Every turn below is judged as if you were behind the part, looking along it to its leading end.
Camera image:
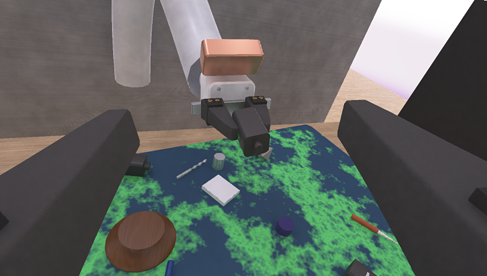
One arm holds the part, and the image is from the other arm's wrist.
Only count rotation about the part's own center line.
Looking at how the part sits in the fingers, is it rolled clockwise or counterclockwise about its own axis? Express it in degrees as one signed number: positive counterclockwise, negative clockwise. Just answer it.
-10
